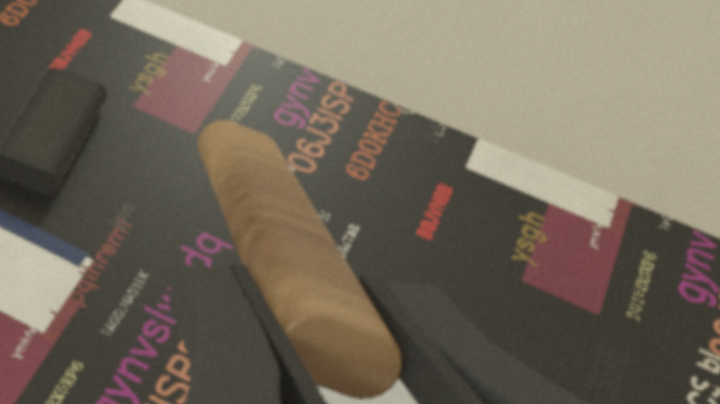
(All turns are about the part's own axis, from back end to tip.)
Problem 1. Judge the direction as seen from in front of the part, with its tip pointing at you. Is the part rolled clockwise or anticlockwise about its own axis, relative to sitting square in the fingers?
Anticlockwise
